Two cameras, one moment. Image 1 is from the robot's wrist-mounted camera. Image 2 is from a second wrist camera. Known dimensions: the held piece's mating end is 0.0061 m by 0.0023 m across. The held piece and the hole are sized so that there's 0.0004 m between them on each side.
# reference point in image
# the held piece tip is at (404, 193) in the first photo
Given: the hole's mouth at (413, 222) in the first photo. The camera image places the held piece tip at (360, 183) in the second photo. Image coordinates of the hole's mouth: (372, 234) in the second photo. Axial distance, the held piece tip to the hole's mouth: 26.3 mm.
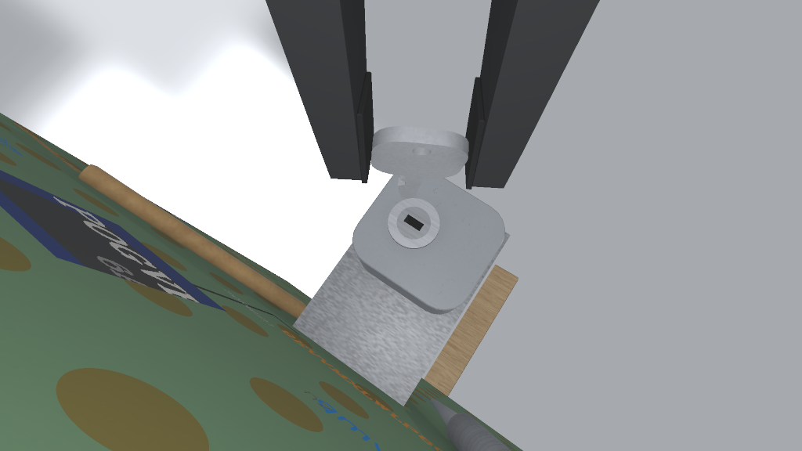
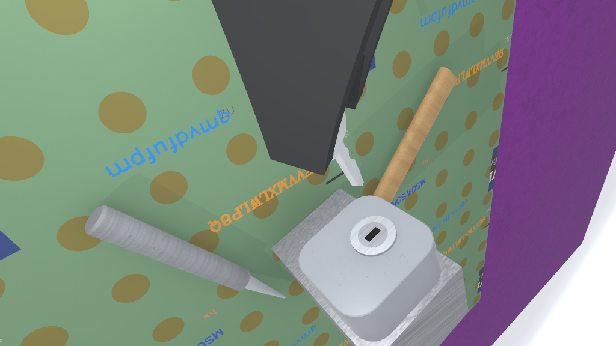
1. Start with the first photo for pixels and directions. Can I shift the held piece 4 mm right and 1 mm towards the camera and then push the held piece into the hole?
No. Tilt the held piece's tail end 5.7° left and 3.2° away from the camera, pivoting on its leading end. Turn it 30.2° clockwise, as seen from its tail end. Then make that move, and slide it straight in.
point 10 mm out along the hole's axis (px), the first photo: (414, 214)
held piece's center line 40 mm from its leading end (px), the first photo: (423, 139)
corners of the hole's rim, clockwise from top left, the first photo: (408, 214), (424, 224), (419, 231), (403, 221)
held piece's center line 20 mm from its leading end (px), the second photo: (338, 146)
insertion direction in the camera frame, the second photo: [0.37, 0.69, 0.62]
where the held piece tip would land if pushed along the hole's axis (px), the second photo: (378, 227)
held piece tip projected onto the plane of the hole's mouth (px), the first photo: (404, 218)
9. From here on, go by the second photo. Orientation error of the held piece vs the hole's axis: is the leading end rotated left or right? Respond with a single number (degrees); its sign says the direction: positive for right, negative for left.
5.7
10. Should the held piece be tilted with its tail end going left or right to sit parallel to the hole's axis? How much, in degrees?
right, 5.7°
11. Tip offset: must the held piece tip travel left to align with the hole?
yes
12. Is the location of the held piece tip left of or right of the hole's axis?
right
